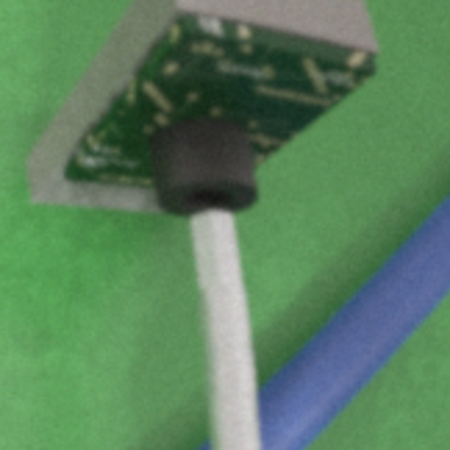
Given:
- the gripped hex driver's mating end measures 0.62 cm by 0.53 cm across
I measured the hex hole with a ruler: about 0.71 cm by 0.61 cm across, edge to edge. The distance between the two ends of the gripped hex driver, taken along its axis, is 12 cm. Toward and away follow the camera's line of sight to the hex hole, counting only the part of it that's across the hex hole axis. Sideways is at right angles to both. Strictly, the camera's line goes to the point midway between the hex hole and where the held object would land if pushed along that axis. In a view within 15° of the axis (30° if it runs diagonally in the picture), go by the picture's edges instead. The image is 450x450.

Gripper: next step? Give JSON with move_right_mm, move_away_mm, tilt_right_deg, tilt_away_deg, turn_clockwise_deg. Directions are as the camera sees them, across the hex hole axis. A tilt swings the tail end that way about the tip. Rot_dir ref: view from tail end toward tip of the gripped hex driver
{"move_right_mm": -0.1, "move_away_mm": 0.1, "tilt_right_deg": 0, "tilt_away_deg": 0, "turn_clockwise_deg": 0}

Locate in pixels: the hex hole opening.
[208, 200]

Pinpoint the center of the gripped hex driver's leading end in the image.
[211, 217]

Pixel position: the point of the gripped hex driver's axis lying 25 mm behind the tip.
[232, 410]

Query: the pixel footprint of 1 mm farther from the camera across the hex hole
2.8

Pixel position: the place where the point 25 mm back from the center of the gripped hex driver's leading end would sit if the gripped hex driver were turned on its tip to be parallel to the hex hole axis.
[232, 410]

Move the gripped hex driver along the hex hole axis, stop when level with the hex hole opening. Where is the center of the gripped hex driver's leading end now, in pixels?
[208, 199]

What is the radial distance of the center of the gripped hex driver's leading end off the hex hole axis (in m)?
0.000 m
